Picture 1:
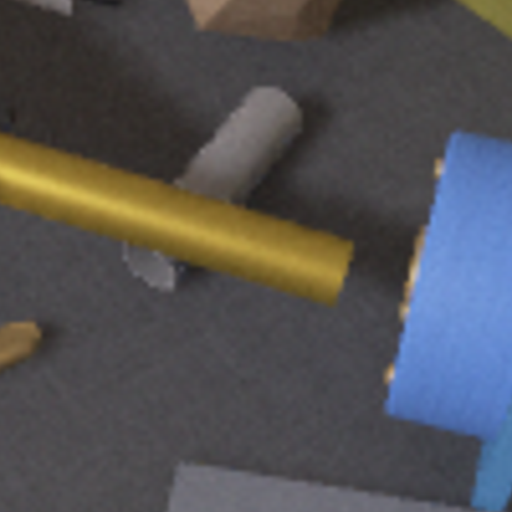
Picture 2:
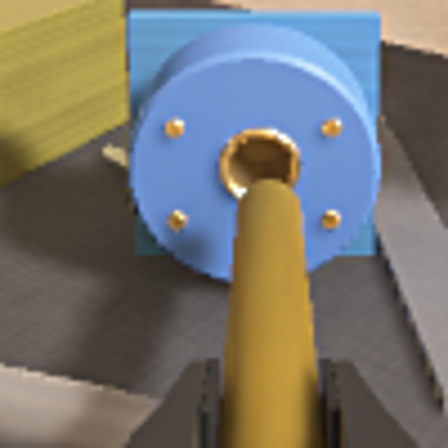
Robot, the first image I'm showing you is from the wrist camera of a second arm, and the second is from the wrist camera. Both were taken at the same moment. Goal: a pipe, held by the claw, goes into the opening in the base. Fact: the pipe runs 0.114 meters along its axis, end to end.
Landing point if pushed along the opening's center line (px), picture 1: (406, 289)
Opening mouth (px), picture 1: (410, 270)
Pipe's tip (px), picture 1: (343, 274)
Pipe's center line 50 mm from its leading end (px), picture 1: (97, 198)
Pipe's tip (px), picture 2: (268, 210)
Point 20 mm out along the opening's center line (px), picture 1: (309, 247)
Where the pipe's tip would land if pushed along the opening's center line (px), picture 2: (268, 183)
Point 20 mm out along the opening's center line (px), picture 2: (259, 212)

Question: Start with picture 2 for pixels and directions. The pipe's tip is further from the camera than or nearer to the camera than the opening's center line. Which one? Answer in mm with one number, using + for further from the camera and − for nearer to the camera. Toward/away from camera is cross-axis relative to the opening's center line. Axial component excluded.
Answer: +3.5

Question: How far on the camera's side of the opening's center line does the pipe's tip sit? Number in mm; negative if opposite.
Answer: -3.5

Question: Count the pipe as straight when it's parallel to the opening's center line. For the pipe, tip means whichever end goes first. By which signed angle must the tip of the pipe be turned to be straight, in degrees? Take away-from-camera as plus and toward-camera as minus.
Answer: -7°

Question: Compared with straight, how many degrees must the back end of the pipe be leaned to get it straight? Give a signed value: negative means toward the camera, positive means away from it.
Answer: +7°
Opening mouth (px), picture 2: (259, 168)
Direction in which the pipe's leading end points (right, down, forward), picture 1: [0.95, 0.30, -0.02]

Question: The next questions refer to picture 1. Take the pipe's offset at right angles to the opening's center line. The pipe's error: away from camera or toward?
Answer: Away from the camera.

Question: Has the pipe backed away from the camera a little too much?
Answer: Yes
